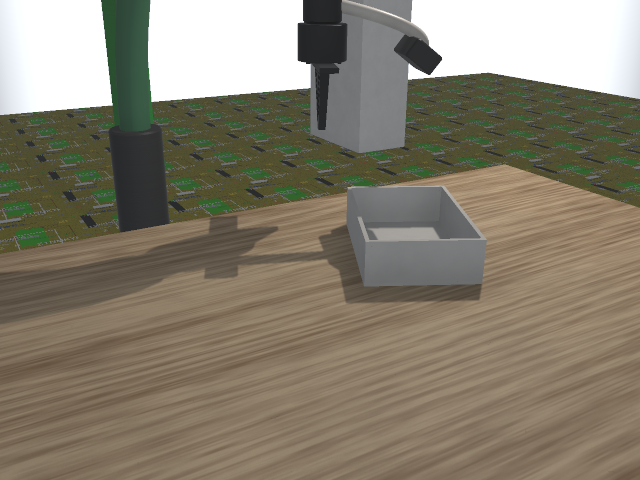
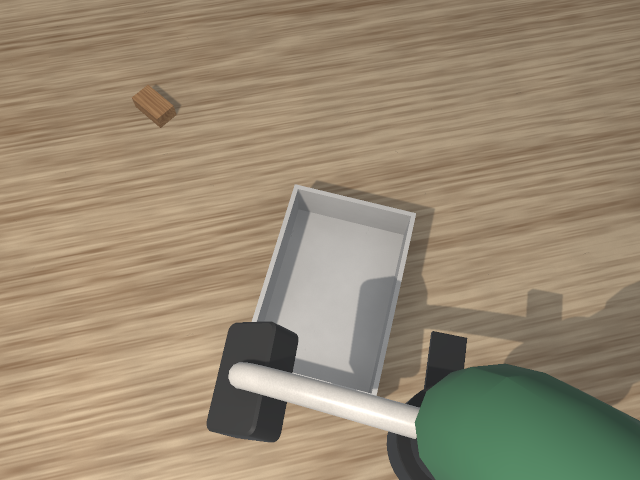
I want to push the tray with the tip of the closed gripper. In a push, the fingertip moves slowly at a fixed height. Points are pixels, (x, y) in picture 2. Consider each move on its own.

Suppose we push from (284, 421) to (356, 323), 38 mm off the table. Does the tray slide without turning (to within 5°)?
No

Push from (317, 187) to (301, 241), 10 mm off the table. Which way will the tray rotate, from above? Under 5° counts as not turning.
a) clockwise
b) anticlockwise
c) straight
b

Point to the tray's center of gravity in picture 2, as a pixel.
(331, 294)

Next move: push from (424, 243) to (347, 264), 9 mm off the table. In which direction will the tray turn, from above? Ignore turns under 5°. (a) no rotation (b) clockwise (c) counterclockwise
c

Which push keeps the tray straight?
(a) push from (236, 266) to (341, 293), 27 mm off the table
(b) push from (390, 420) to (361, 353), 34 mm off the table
(a)

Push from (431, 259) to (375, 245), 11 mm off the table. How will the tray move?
It slides, and turns counterclockwise by about 15° (seen from above).

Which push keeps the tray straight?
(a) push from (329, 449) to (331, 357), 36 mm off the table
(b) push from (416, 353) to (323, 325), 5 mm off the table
(a)

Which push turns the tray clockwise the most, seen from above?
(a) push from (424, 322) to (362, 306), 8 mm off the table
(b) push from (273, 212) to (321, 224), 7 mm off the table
(b)
